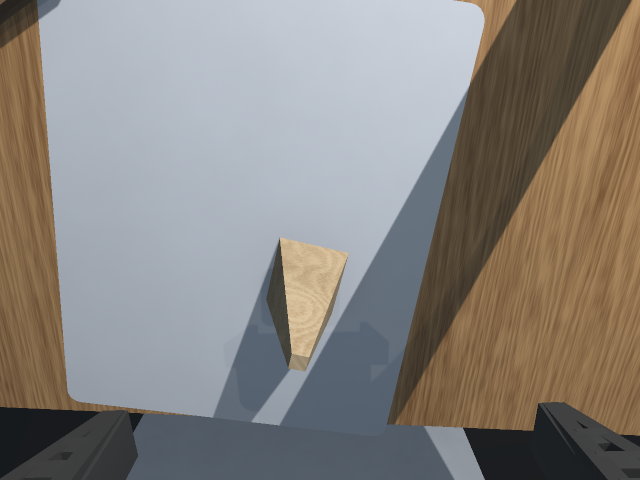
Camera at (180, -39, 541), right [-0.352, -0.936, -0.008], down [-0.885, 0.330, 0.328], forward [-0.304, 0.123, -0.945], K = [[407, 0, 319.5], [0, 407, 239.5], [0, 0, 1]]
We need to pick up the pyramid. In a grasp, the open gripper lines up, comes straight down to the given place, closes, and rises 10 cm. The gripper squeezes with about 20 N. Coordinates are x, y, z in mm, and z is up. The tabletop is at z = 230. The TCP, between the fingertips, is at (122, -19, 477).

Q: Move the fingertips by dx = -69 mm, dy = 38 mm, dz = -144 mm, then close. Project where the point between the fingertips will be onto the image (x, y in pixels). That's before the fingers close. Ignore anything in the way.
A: (307, 347)

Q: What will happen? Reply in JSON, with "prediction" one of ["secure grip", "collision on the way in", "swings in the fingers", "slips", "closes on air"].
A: {"prediction": "secure grip"}

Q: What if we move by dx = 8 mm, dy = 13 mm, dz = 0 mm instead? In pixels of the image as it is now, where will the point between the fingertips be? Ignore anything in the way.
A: (256, 416)

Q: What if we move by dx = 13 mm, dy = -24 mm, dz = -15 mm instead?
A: (415, 303)

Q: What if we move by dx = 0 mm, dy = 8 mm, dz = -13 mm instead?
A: (298, 395)

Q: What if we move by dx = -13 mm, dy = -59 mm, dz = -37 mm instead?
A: (545, 303)
